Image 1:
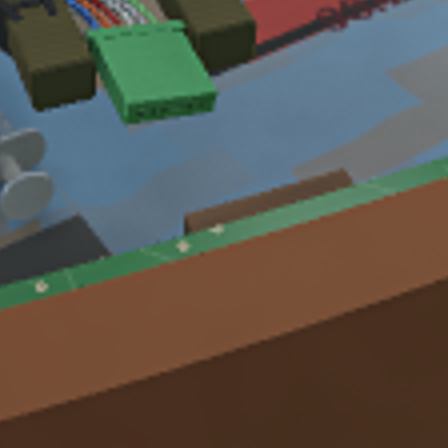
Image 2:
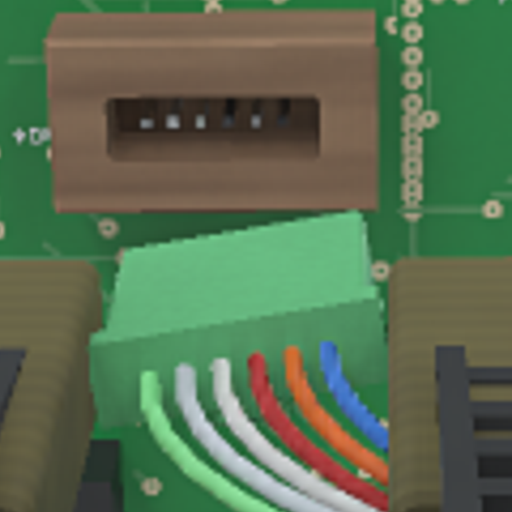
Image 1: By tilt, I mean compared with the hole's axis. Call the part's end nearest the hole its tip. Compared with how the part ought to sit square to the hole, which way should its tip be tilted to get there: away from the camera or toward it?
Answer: Toward it

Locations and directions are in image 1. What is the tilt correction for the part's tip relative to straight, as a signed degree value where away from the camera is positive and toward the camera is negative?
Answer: -2.6°

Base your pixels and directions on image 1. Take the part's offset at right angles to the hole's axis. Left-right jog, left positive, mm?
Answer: -3.5 mm

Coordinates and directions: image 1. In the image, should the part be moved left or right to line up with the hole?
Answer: Right

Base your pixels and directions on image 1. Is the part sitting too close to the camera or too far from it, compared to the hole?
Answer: Too close

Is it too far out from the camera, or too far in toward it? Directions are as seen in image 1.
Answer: Too far in toward the camera, 1.1 mm.

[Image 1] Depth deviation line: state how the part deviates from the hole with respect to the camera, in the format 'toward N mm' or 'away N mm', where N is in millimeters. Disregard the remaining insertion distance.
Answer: toward 1.1 mm
